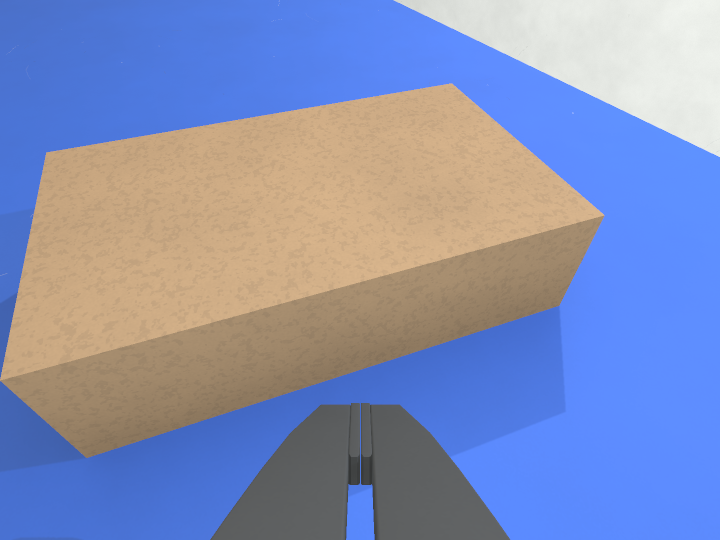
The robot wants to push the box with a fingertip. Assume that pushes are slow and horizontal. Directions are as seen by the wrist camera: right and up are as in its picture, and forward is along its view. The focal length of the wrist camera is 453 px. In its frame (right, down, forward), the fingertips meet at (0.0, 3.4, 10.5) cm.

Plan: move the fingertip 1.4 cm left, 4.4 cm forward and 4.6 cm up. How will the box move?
It slides along with almost no turn.
